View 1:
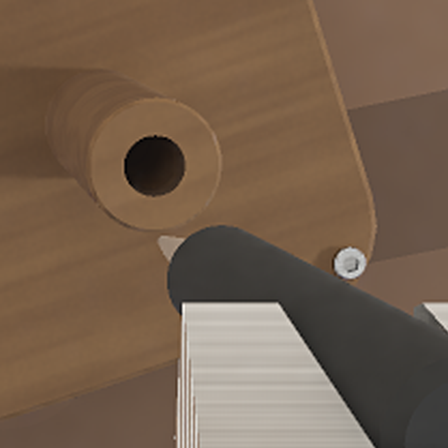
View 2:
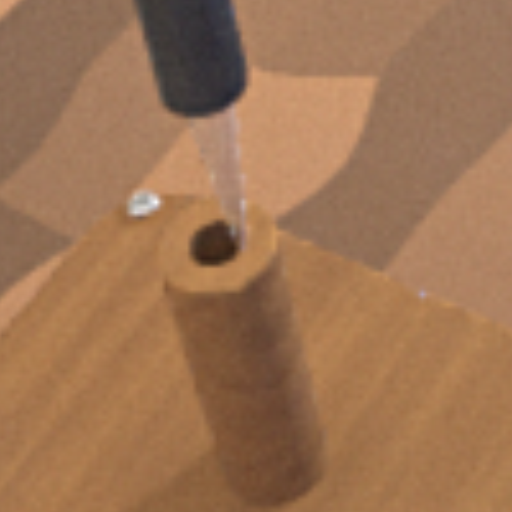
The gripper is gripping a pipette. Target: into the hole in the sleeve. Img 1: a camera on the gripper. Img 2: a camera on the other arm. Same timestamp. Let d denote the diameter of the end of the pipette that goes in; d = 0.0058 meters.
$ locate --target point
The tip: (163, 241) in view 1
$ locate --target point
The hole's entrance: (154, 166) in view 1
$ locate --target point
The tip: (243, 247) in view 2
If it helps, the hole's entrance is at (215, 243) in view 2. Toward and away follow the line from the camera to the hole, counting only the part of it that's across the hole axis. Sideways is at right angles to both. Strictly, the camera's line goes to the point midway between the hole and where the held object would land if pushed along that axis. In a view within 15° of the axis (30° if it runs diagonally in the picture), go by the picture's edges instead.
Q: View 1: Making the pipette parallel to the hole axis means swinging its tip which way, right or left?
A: right
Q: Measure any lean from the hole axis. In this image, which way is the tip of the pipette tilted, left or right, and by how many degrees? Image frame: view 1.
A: Left, 2 degrees
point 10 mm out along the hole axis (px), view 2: (200, 189)
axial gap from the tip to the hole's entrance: 5.8 mm
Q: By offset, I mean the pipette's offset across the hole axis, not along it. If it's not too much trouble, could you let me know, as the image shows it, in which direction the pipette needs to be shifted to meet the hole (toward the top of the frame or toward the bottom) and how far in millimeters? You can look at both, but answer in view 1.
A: Toward the top of the frame, 6.8 mm
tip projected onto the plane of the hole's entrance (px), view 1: (154, 232)
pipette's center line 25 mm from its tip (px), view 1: (217, 276)
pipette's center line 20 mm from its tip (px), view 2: (213, 125)
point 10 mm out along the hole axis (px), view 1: (170, 178)
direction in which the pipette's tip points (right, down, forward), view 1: [-0.03, -0.12, 0.99]
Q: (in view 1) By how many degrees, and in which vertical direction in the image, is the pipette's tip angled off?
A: 2° down
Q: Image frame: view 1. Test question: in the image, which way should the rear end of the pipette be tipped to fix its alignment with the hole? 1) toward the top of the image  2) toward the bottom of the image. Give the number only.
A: 2
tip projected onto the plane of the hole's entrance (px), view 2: (251, 278)
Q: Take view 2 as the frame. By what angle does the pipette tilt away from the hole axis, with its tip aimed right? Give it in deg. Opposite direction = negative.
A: -1
